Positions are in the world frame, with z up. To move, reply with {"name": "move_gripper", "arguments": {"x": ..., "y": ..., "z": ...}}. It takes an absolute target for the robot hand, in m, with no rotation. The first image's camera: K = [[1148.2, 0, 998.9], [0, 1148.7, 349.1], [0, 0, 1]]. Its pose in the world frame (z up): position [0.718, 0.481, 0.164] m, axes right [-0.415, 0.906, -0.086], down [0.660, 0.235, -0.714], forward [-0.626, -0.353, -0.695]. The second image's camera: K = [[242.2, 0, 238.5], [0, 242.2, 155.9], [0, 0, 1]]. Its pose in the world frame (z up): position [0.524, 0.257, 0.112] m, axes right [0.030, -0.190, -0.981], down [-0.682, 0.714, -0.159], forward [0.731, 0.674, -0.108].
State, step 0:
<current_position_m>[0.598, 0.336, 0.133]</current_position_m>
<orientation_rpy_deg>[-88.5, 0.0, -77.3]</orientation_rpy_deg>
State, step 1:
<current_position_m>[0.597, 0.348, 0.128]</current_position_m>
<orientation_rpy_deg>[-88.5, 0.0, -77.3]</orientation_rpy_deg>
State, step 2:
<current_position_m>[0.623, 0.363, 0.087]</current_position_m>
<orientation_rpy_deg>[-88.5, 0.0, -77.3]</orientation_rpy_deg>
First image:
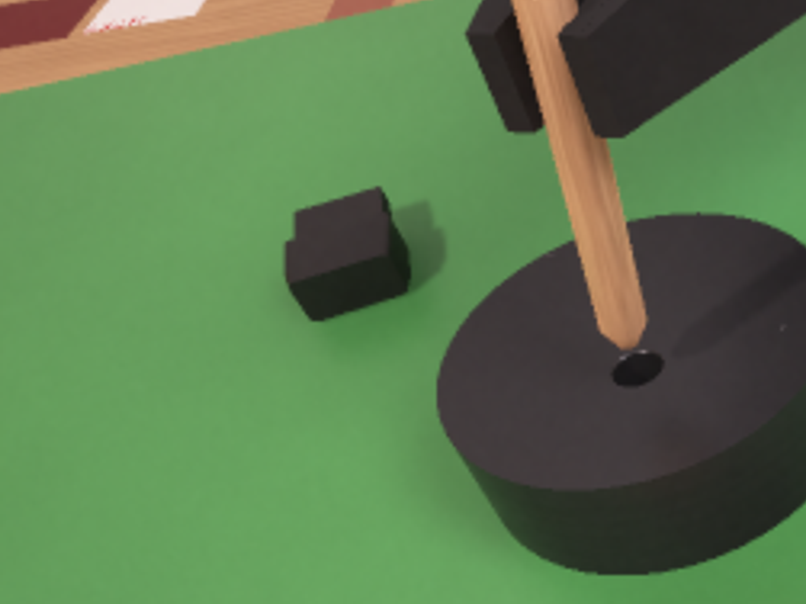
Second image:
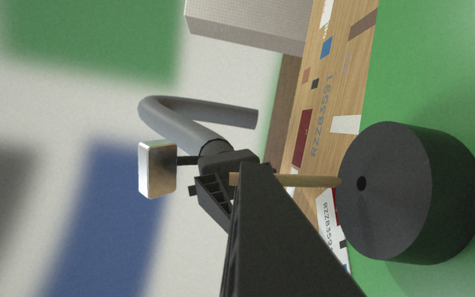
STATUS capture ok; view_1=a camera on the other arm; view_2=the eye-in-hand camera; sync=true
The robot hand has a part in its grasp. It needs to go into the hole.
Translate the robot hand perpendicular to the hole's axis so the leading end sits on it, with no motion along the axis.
{"name": "move_gripper", "arguments": {"x": 0.620, "y": 0.359, "z": 0.087}}

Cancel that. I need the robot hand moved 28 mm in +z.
{"name": "move_gripper", "arguments": {"x": 0.623, "y": 0.363, "z": 0.115}}

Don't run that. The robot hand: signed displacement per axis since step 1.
[0.026, 0.015, -0.041]
